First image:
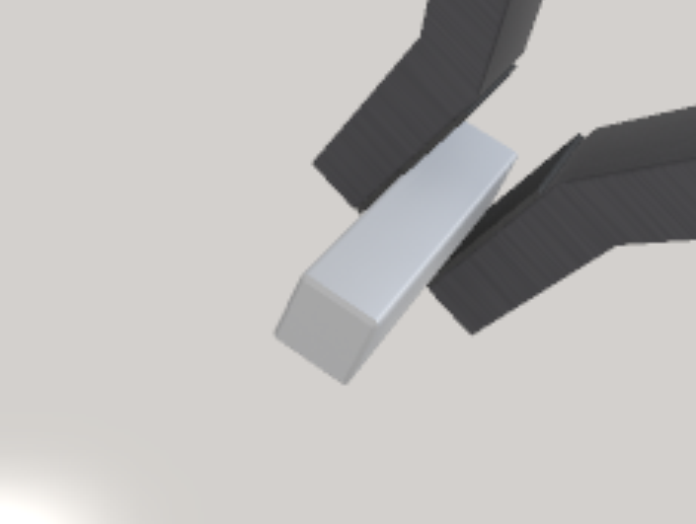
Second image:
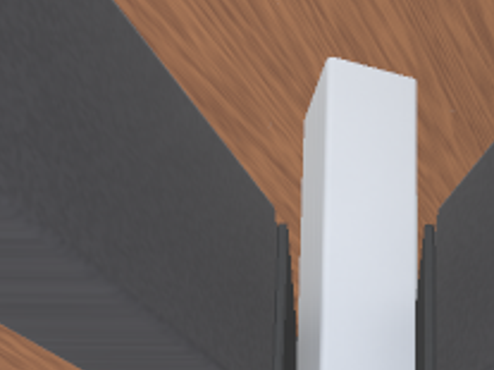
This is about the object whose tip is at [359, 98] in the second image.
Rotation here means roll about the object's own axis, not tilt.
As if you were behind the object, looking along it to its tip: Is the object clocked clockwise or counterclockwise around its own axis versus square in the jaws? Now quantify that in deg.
18° clockwise
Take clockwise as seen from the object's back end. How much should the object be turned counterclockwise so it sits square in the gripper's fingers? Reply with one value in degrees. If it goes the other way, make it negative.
18
